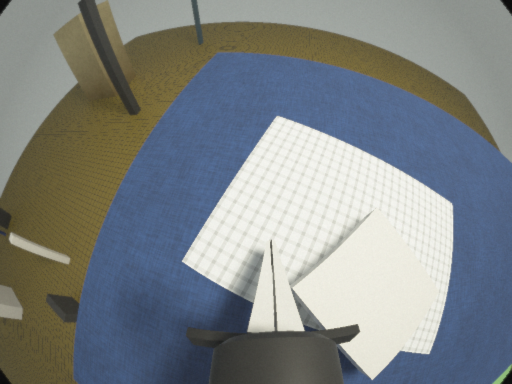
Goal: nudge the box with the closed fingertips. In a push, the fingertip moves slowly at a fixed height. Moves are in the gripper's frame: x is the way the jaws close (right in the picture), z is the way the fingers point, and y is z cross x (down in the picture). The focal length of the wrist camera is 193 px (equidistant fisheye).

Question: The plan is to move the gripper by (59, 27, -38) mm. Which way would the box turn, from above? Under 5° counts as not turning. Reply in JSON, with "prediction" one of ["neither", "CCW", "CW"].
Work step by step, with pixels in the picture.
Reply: The push goes from (270, 244) to (341, 296).
In the picture, it goes mostly right.
The center of mass is at (375, 294).
The push's line passes below the center of mass.
Pushing right, below the center of mass, turns it counterclockwise.
Answer: {"prediction": "CCW"}

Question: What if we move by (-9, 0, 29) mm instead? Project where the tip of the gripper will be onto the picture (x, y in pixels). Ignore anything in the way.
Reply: (259, 222)

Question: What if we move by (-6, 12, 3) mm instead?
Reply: (262, 251)
